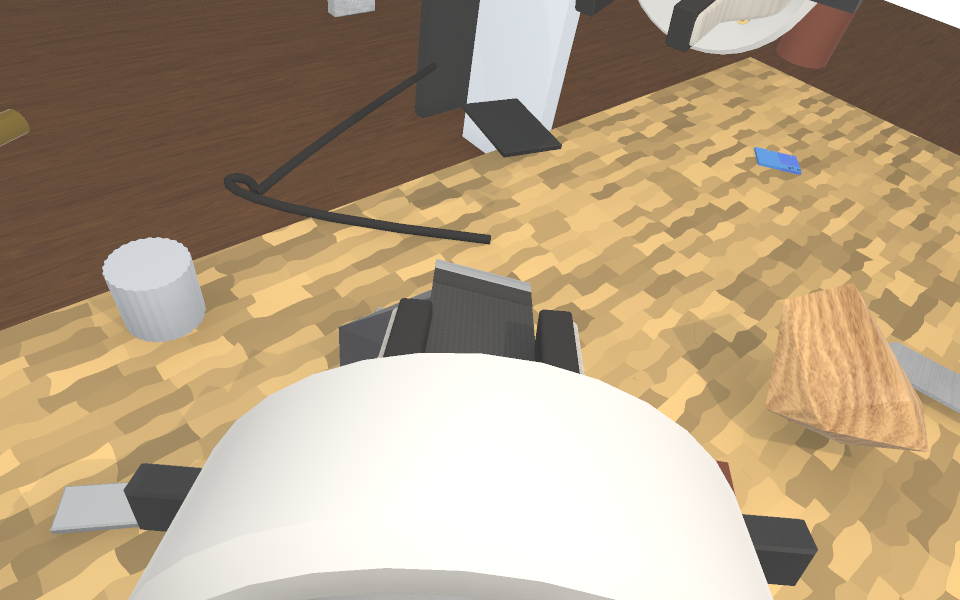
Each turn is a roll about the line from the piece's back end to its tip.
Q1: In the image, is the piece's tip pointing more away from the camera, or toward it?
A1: Away
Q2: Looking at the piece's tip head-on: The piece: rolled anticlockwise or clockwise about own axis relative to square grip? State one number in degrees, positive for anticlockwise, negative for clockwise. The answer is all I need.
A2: 13
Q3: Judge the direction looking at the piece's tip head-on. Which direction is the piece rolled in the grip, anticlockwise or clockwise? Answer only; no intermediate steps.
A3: Anticlockwise
